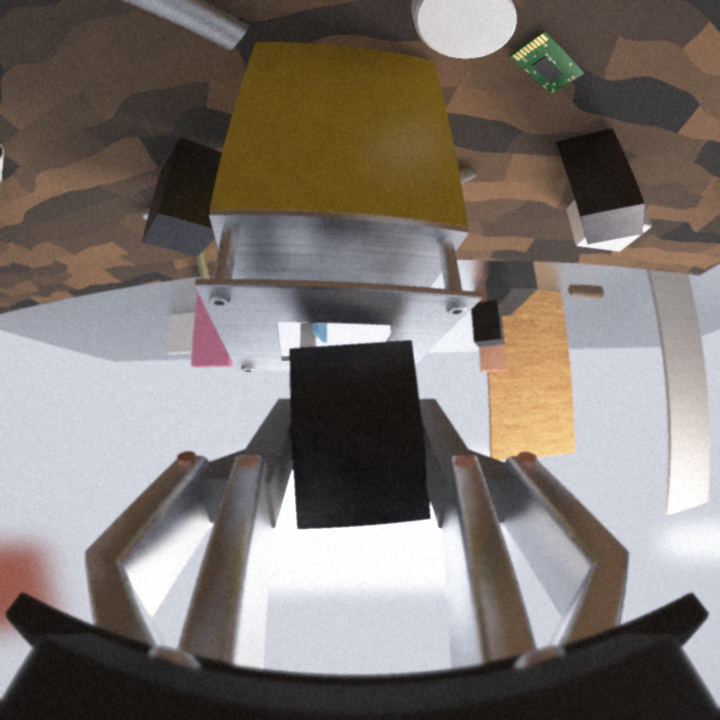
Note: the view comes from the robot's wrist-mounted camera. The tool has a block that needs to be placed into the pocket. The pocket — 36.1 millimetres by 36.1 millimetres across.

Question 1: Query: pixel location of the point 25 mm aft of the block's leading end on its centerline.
(357, 439)
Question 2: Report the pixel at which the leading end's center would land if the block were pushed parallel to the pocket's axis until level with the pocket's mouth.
(350, 344)
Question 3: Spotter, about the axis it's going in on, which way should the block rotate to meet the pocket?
Clockwise
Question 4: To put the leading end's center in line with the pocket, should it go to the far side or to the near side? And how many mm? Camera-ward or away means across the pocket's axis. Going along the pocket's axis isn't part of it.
far side, 1 mm
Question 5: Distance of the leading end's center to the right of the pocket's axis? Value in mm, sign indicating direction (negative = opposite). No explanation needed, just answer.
6
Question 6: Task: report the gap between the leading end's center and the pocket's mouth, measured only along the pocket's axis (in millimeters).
7 mm
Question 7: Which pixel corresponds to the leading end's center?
(351, 363)
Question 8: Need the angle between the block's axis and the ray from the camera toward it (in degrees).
72°
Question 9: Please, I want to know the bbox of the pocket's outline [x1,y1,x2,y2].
[276, 322, 399, 362]
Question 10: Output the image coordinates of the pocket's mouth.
(333, 345)
